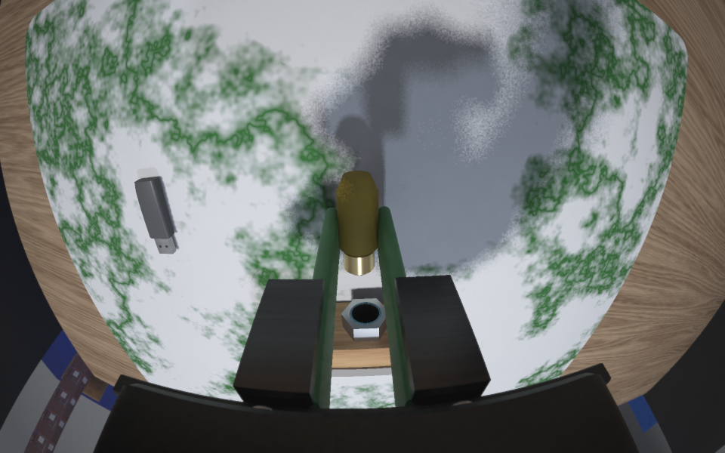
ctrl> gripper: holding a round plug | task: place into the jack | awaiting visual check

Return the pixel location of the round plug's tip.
(359, 269)
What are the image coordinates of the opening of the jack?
(365, 312)
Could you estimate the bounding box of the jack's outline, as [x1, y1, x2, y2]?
[351, 303, 379, 323]
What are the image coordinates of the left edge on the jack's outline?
(351, 313)
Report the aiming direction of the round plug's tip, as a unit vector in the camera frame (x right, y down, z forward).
[0.02, 0.87, 0.50]
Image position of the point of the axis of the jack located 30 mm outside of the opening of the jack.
(363, 269)
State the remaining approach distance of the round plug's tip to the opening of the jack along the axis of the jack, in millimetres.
30.3 mm
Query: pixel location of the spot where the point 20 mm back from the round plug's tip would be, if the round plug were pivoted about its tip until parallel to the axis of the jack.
(357, 233)
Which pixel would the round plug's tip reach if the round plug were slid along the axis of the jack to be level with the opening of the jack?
(361, 312)
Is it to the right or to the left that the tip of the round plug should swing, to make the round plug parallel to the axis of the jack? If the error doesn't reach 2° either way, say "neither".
neither
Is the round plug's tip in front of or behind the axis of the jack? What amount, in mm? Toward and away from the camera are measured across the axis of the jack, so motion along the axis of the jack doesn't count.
Behind, 0.1 mm
